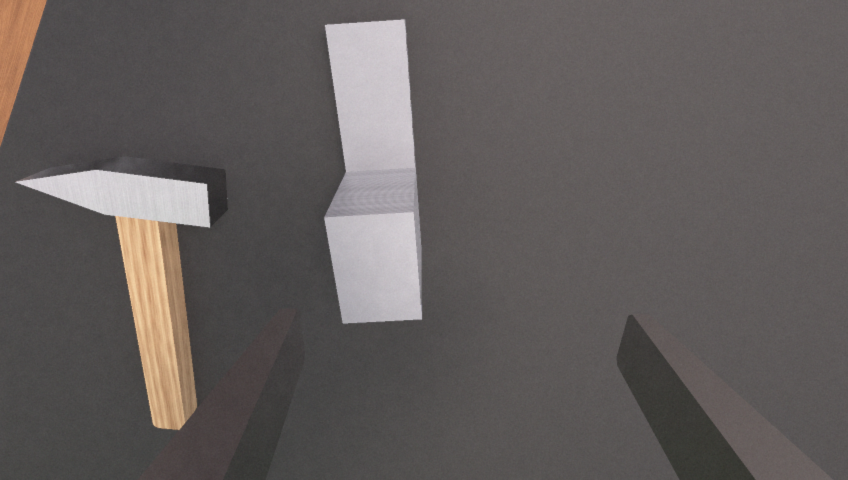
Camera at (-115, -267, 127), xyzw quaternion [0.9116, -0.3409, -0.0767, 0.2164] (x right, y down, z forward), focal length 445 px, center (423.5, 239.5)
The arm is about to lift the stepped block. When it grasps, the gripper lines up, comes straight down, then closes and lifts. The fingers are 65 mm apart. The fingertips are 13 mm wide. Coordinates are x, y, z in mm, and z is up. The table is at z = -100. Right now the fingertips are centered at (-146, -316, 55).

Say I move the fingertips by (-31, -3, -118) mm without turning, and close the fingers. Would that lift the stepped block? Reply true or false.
true

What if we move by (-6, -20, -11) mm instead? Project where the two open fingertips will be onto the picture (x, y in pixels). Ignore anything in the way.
(358, 366) and (624, 369)

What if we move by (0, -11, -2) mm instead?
(343, 356) and (643, 360)
